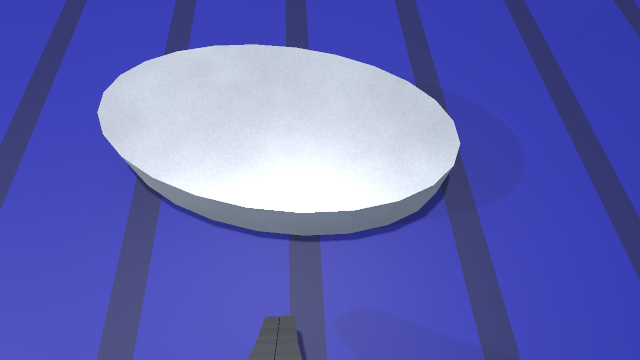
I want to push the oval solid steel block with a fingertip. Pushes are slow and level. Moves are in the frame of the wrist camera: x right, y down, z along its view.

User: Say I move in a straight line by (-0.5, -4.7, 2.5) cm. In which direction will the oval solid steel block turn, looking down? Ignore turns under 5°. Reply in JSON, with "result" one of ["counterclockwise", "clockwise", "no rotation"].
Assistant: {"result": "no rotation"}
